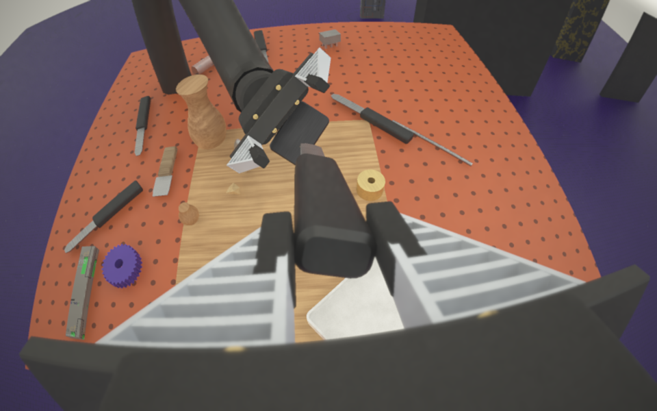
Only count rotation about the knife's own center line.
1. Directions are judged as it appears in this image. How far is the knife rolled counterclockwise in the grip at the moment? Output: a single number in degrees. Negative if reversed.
-16
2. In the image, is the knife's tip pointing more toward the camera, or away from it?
away
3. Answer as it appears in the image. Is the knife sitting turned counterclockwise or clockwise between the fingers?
clockwise
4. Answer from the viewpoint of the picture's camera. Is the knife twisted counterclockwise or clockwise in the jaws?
clockwise
